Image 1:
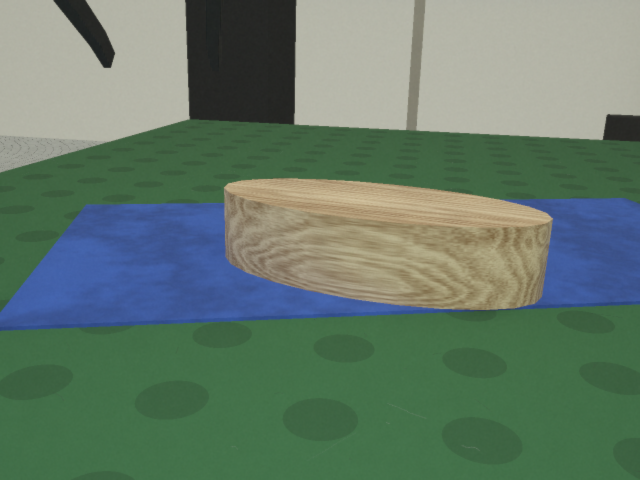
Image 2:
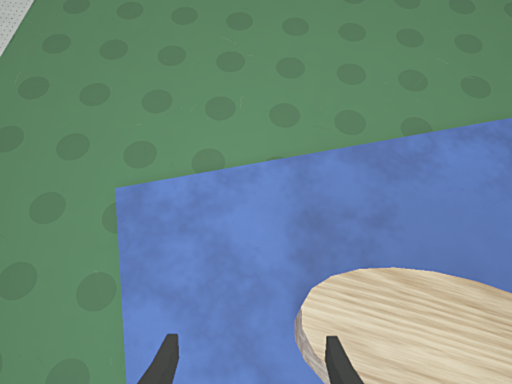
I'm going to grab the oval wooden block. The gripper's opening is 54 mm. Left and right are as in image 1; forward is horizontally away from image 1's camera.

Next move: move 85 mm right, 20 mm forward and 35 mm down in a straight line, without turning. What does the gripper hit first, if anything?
Nothing
